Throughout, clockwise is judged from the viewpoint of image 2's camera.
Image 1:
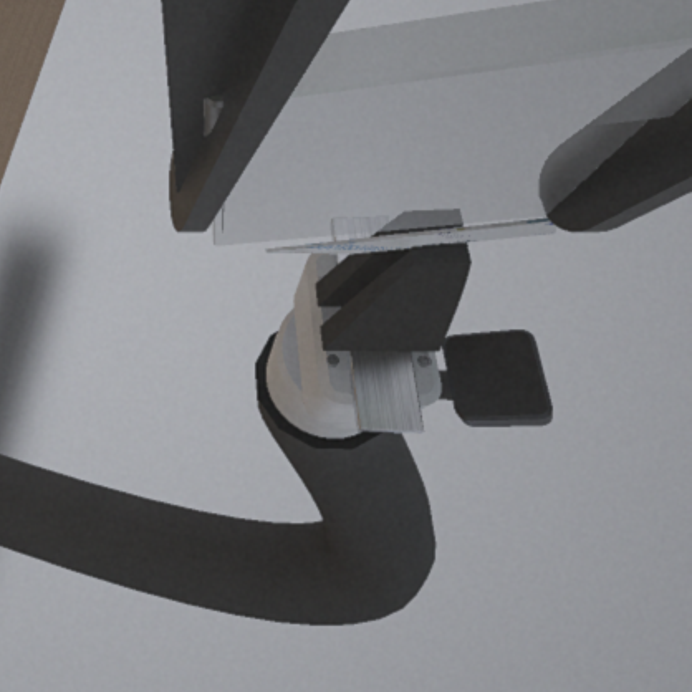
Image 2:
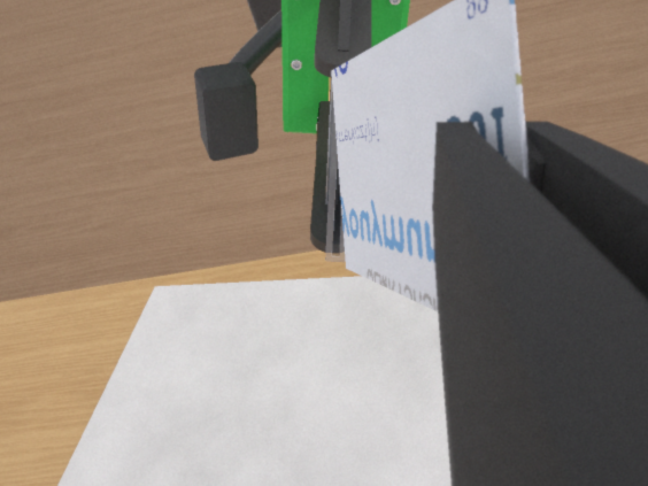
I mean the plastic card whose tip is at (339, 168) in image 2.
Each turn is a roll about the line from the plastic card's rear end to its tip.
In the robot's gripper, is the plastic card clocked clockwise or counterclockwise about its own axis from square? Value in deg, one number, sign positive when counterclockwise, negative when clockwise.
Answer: +4

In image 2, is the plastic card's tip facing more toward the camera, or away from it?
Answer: Away

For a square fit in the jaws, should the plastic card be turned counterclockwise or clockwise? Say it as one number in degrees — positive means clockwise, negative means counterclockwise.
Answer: +4

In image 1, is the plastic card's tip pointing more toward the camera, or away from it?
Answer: Toward
